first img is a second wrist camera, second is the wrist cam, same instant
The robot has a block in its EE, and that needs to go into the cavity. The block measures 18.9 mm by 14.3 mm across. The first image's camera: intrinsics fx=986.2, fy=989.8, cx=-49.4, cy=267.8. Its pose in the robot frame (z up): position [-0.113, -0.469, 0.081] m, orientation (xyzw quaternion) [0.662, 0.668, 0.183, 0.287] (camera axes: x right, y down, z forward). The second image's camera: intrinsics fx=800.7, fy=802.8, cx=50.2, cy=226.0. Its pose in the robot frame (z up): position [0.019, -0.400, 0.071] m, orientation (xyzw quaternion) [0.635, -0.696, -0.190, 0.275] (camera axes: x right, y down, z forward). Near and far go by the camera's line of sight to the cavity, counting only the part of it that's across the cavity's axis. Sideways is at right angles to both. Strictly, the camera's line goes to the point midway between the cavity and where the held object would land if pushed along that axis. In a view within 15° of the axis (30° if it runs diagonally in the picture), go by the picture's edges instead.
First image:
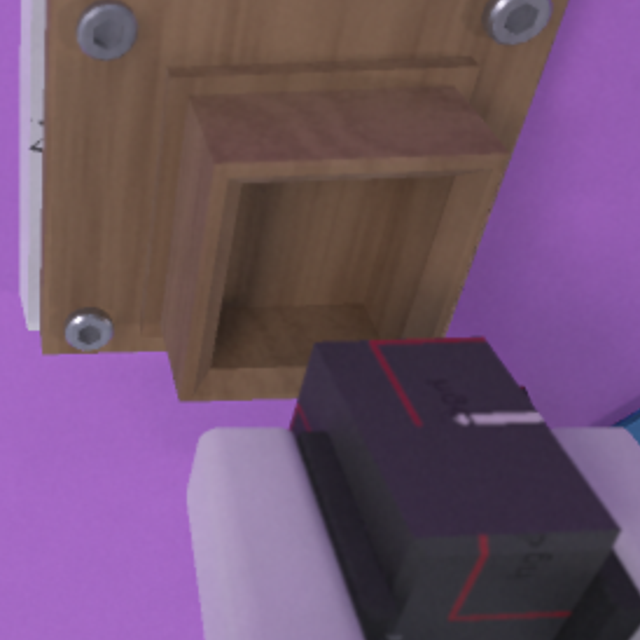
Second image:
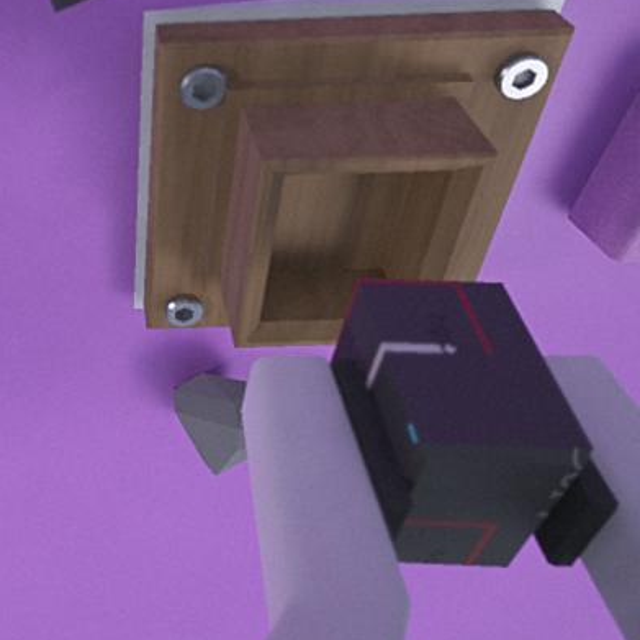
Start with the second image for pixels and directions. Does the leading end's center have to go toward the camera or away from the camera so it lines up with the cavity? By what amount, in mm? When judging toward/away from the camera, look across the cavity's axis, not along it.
1.3 mm away
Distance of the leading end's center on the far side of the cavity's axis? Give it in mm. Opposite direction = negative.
-1.3
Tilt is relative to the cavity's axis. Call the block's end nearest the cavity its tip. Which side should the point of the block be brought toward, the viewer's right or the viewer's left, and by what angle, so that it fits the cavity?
The viewer's left, 3°
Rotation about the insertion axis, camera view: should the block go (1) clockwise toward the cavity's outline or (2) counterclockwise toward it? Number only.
2
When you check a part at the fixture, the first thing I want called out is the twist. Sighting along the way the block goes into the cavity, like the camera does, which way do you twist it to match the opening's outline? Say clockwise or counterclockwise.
counterclockwise
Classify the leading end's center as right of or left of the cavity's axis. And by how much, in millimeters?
1.3 mm right
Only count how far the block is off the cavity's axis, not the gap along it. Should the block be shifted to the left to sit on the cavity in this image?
Yes
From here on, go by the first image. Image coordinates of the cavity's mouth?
(329, 293)
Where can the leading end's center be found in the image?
(366, 411)
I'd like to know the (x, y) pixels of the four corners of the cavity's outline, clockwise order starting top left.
(246, 195), (464, 187), (399, 377), (213, 382)
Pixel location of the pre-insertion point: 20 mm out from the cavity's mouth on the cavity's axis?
(400, 447)
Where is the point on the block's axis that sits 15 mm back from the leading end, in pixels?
(439, 552)
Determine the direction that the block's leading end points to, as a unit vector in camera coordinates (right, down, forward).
[-0.05, -0.61, 0.79]
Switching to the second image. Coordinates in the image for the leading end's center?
(401, 336)
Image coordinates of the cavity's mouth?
(354, 262)
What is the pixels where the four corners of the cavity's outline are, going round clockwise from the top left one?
(288, 185), (461, 179), (410, 328), (262, 332)
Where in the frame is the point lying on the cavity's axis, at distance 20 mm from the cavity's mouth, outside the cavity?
(410, 387)
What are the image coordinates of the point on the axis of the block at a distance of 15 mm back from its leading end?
(446, 454)
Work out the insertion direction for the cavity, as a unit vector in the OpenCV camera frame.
[0.00, -0.63, 0.78]
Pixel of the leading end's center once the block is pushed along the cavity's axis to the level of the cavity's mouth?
(361, 251)
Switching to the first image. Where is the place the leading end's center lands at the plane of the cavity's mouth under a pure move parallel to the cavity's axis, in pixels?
(319, 306)
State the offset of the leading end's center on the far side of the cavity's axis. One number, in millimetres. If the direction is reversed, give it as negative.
+1.3
